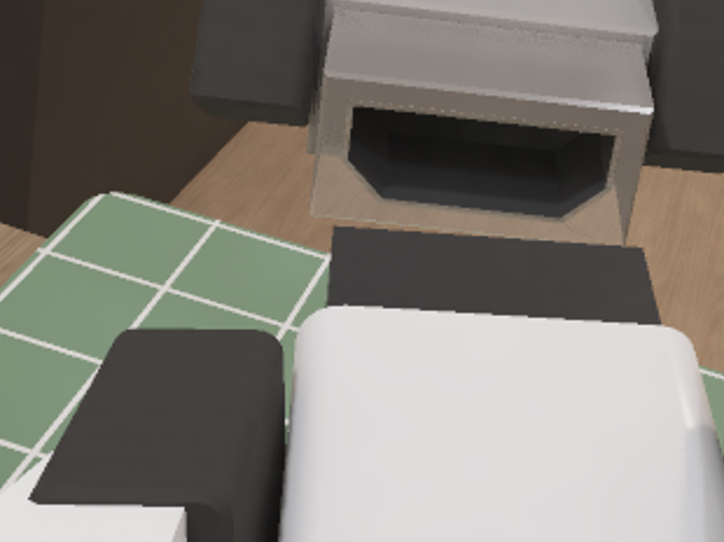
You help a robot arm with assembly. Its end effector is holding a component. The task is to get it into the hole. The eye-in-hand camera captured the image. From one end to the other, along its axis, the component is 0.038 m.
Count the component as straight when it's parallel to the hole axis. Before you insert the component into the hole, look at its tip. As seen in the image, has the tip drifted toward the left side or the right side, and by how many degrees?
The left side, 3 degrees
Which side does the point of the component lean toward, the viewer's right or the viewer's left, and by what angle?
The viewer's left, 3°
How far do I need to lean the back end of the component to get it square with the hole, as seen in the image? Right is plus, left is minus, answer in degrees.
-3°
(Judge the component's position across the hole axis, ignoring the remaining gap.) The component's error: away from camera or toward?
Toward the camera.
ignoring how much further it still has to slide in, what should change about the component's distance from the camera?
make it farther
